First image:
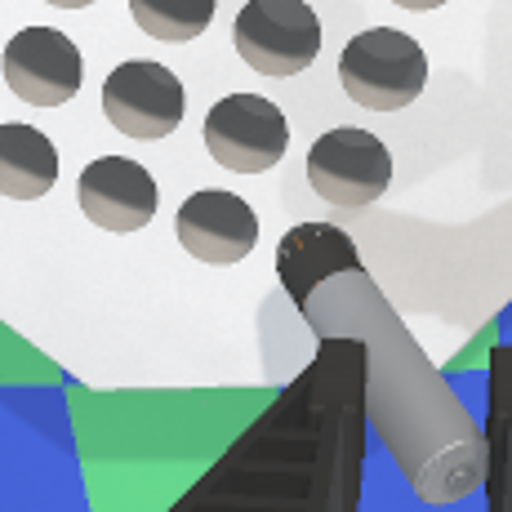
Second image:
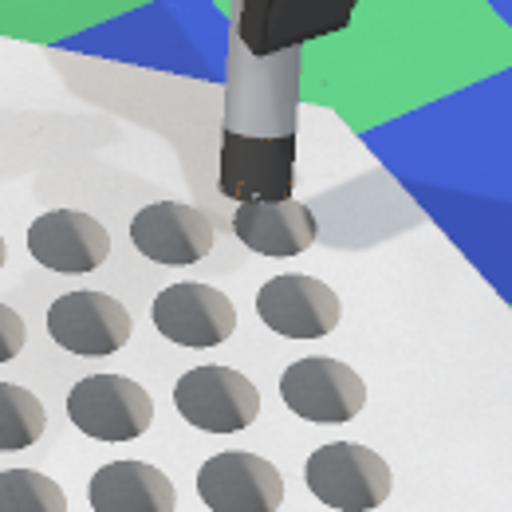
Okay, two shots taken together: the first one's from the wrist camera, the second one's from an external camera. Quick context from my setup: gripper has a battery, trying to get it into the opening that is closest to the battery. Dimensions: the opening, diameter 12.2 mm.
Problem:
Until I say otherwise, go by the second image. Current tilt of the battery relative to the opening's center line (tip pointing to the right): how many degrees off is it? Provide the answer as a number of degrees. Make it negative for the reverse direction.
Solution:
7
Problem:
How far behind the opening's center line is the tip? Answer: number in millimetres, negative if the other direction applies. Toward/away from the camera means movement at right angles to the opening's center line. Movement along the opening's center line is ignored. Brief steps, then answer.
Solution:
The second image: tip at (255, 193), opening at (275, 225)
The first image: tip at (310, 257), opening at (316, 259)
Let g be the gap along the axis, d the offset away from the second image's camera, and s the offset to the right in the second image
s ≈ -3.7 mm
In the second image it looks 3.9 mm out along the axis: 0.66 g + 0.75 d = 3.9
In the first image it looks -0.9 mm across the axis (right is positive): 0.89 d - 0.46 s = -0.9
Solving: g = 9.2 mm, d = -2.9 mm
Answer: -2.9
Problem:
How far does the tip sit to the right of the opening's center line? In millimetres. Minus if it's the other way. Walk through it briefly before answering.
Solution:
Tip at (255, 193), opening at (275, 225)
Gap along the axis ≈ 9.2 mm
Pushed straight in, it lands at (247, 234)
Its miss has a component of 25.3 px to the left
Scale that way ≈ 6.94 px/mm
Offset = 25.3 / 6.94 = 3.6 mm
Answer: -3.6
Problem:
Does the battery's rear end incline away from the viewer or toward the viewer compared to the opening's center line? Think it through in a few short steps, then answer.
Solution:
If it were straight, the battery would be seen about 42° from end-on
It's seen about 72° from end-on
Its rear end leans 72 - 42 = 30° away from the viewer, so its tip points toward the viewer
Answer: Away
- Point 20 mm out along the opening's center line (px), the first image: (303, 324)
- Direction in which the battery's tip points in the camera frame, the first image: [-0.43, -0.52, 0.74]
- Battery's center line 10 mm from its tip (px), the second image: (259, 127)
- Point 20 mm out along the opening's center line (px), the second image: (293, 134)
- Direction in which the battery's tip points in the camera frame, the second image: [-0.03, 0.97, 0.25]
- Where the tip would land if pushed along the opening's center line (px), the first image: (316, 230)
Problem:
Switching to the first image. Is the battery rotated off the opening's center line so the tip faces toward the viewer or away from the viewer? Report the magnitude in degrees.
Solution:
8 deg toward
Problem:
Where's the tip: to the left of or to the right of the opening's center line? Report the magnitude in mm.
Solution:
0.9 mm left
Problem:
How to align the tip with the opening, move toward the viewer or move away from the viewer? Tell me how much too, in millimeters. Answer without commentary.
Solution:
4.6 mm away
